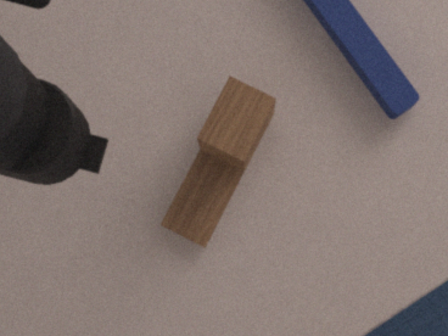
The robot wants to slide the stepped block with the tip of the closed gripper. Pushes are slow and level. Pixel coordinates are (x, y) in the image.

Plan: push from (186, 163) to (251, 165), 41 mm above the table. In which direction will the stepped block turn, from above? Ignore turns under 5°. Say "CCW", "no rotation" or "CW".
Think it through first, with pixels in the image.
In the image, it goes mostly right.
The center of mass is at (230, 140).
The push's line passes below the center of mass.
Pushing right, below the center of mass, turns it counterclockwise.
Answer: CCW
